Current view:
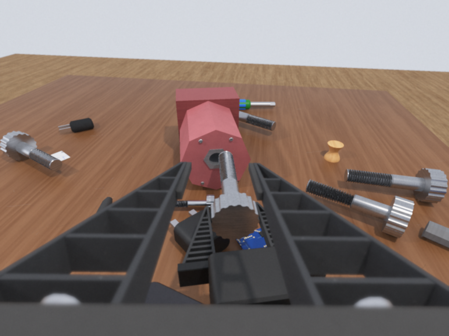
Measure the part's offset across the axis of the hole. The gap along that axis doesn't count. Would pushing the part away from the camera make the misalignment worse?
No

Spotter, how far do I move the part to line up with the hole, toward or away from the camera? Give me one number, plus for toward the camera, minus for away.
-5.6 mm

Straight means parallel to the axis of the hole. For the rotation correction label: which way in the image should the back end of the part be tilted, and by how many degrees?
Right, 4.0°

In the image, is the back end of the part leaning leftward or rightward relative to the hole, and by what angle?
Leftward, 4.0°

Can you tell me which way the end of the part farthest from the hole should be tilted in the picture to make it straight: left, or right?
Right

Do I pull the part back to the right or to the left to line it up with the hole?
left

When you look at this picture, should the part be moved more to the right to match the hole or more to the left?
left

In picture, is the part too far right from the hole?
Yes
